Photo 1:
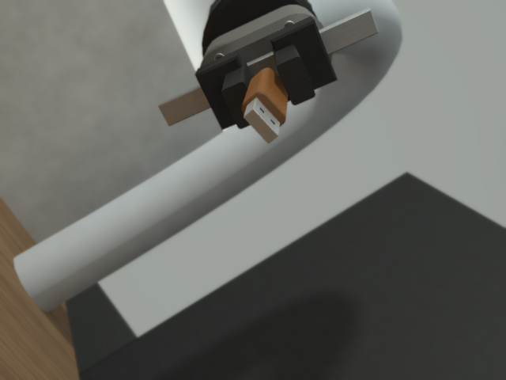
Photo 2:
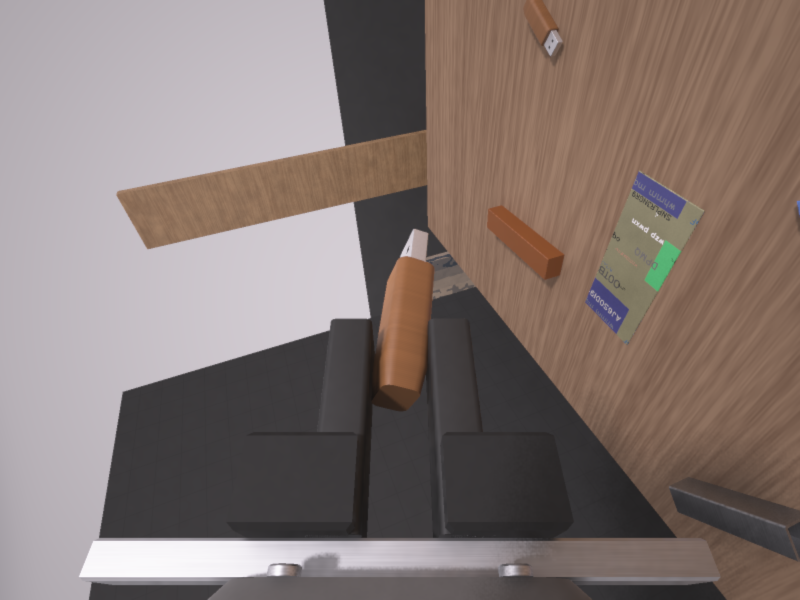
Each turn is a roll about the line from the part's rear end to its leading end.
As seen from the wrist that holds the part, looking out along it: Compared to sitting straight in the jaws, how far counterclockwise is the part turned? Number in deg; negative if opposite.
-18
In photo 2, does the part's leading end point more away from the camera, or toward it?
away
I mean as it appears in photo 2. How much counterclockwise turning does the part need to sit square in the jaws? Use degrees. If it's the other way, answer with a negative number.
18
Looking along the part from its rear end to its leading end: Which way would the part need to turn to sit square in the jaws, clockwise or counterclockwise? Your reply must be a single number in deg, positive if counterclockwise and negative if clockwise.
18
